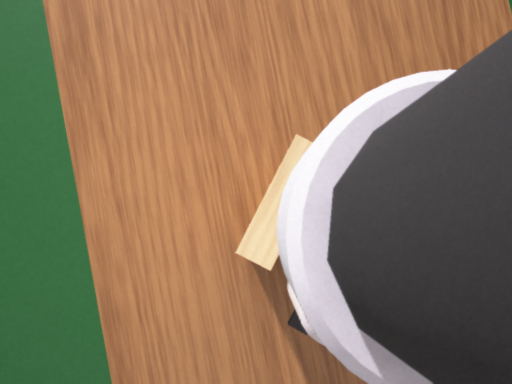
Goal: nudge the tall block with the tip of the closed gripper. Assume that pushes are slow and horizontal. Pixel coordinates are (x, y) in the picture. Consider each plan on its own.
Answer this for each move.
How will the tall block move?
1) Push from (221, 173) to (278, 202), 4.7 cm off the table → It starts to tip over.
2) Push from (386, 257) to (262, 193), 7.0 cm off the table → It starts to tip over.
